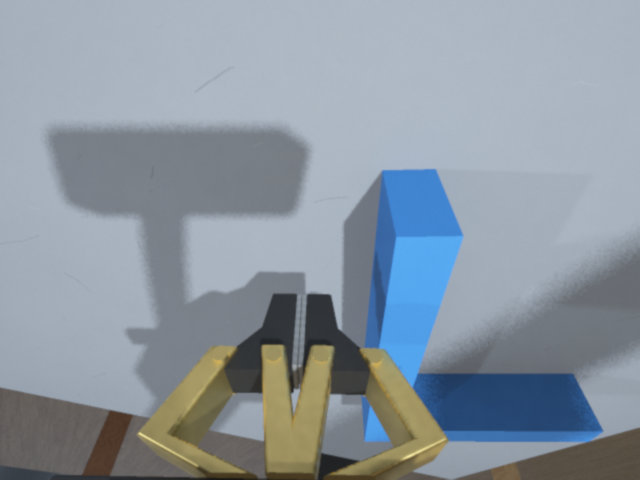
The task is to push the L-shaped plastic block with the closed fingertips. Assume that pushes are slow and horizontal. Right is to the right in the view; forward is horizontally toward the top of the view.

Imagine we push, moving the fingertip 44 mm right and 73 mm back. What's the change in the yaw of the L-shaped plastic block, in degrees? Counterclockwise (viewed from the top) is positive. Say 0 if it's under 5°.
0
